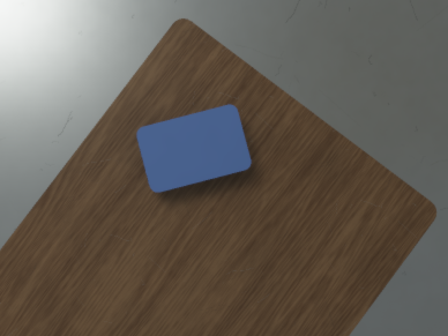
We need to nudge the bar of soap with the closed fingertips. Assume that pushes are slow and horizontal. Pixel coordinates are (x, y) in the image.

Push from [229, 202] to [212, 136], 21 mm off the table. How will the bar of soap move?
It slides, and turns counterclockwise by about 40° (seen from above).
